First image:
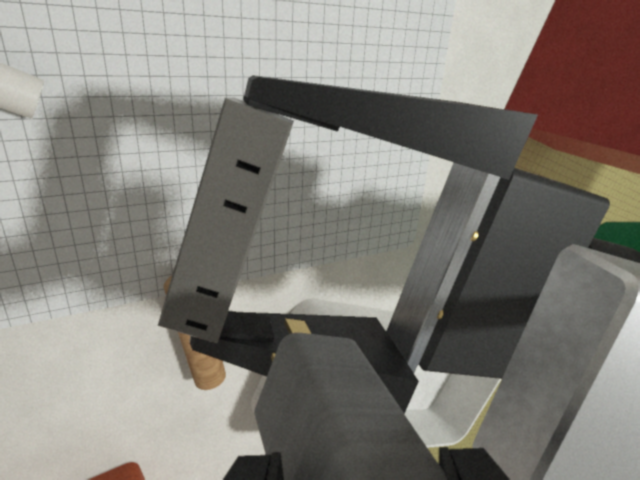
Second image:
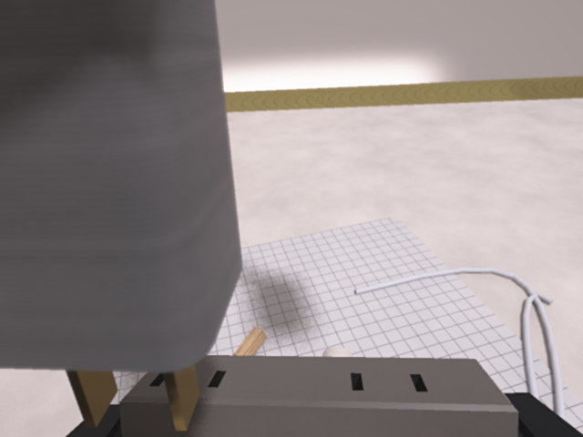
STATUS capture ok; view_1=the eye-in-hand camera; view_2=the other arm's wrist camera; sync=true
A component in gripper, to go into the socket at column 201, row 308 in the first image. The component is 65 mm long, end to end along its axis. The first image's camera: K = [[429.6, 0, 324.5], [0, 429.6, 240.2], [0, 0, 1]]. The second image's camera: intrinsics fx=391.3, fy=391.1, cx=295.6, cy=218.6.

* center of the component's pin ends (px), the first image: [287, 338]
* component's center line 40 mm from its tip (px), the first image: [333, 439]
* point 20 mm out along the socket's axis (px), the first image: [186, 341]
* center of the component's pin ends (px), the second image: [145, 411]
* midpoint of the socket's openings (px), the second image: [188, 378]
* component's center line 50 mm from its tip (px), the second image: [41, 24]
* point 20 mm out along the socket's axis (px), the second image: [183, 289]
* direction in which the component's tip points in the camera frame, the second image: [0.04, 0.91, 0.41]
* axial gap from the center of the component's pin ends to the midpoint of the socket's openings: 10.2 mm
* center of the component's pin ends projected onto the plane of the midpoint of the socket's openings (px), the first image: [288, 322]

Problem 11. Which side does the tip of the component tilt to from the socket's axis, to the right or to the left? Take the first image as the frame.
left

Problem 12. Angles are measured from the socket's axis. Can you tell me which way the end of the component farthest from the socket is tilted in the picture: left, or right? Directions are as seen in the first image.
Right

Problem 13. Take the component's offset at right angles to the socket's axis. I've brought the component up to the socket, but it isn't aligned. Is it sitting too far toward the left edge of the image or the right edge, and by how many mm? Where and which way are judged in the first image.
The right edge, 28.4 mm

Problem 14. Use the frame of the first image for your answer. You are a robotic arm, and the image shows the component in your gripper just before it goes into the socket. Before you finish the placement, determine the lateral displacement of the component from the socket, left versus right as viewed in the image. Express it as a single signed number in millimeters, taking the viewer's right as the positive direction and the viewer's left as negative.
+28.4 mm

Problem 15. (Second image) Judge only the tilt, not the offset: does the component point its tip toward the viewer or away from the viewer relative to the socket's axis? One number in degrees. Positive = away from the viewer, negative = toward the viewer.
17

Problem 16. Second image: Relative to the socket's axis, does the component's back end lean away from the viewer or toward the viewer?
toward
